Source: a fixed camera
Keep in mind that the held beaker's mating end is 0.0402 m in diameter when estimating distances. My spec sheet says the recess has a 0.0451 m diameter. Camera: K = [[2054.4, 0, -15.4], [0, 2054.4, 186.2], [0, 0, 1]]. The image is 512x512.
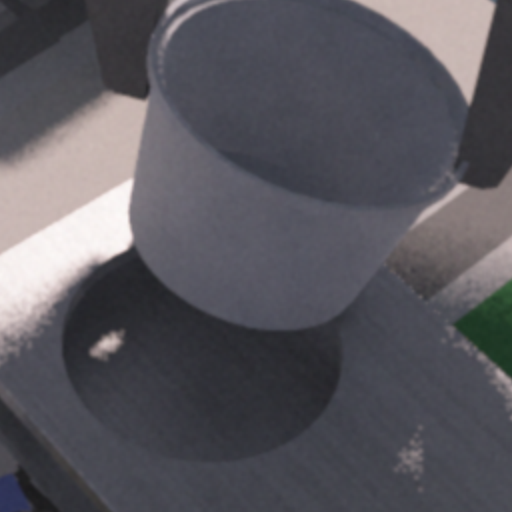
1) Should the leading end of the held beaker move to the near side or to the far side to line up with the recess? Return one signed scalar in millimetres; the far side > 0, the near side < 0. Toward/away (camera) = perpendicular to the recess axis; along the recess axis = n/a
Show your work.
Lower end at [245, 237], recess at [201, 343]
Gap along the axis ≈ 5.4 mm
Pushed straight in, it lands at [242, 257]
Its miss has a component of 90.1 px to the far side
Scale that way ≈ 4.87 px/mm
Offset = 90.1 / 4.87 = 18.5 mm
Answer: -18.5
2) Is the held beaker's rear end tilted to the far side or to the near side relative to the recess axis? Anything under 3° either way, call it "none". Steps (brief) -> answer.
Lower end at [245, 237]
30 mm back along its center line: [306, 104]
If it were straight, that would be at [261, 114]
The difference has a component of 19.3 px to the far side
At about 4.79 px/mm, that's 19.3 / 4.79 = 4.0 mm
Its rear end leans asin(4.0 / 30) = 8° that way, so its lower end points to the near side
Answer: Far side
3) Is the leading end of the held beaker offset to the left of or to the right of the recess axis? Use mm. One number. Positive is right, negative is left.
5.0
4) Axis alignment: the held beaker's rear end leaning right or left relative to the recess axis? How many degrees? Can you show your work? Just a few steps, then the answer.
Lower end at [245, 237]
30 mm back along its center line: [306, 104]
If it were straight, that would be at [261, 114]
The difference has a component of 44.0 px right
At about 6.58 px/mm, that's 44.0 / 6.58 = 6.7 mm
Its rear end leans asin(6.7 / 30) = 13° that way, so its lower end points left
Answer: Right, 13°
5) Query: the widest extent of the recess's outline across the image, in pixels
281 px
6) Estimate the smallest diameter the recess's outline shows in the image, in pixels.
226 px
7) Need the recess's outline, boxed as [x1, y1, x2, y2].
[61, 233, 342, 462]
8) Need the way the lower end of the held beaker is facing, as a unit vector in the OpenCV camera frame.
[-0.23, 0.70, 0.68]
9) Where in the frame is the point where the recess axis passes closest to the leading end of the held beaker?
[203, 323]
